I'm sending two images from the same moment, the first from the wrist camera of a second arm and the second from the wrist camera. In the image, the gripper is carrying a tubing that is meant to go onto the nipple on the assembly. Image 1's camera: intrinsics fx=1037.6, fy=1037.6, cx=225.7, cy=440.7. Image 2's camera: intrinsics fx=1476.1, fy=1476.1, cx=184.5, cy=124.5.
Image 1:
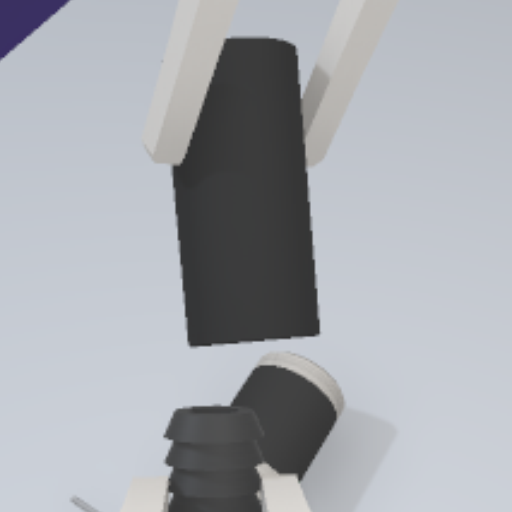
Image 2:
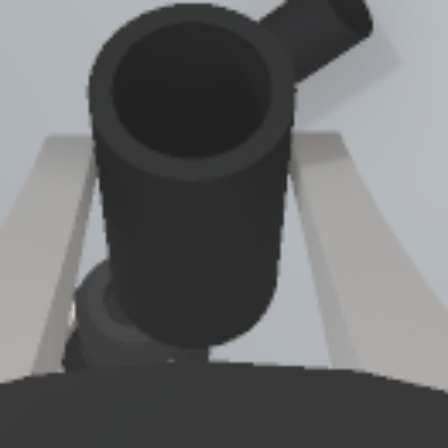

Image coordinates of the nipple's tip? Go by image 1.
x=213, y=410
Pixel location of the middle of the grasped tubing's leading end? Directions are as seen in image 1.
x=254, y=341
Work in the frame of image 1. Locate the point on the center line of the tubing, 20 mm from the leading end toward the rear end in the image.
x=243, y=219
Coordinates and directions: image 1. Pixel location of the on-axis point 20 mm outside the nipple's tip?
x=212, y=286
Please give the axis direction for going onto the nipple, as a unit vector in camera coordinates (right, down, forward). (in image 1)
[0.01, 0.99, 0.16]
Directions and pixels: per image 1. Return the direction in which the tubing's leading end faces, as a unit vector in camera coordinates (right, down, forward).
[0.09, 0.99, 0.09]
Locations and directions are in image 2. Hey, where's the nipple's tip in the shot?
x=133, y=298
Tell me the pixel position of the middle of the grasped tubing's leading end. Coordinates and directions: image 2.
x=194, y=271
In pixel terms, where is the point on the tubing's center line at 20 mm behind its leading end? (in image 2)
x=193, y=201
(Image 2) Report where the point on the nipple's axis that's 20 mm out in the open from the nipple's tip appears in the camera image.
x=131, y=249
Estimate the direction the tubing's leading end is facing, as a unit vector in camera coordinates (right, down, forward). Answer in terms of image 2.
[0.01, 0.51, 0.86]
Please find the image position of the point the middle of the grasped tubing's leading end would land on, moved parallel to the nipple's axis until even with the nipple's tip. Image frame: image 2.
x=192, y=297
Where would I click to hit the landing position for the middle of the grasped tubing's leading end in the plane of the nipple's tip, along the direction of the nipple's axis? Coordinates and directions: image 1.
x=254, y=406
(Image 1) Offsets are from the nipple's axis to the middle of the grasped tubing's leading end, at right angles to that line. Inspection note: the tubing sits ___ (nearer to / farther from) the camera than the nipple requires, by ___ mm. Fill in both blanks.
Farther from, 4.6 mm
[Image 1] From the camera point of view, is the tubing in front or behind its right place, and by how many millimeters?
Behind, 4.6 mm
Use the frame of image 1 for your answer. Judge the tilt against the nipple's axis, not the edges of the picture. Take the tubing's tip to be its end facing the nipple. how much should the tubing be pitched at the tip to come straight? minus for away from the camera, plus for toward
-4°
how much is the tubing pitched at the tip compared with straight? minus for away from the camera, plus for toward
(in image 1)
+4°
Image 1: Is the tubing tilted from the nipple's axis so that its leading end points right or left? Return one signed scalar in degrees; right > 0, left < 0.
5
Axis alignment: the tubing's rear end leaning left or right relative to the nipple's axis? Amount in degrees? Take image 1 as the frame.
5 degrees left
